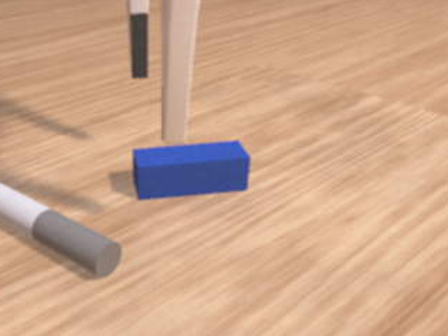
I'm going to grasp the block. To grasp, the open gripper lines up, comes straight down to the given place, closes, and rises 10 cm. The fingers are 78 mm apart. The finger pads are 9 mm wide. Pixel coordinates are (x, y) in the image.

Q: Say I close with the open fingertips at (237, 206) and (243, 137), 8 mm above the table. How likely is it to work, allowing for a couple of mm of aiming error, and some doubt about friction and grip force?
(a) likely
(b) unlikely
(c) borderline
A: c
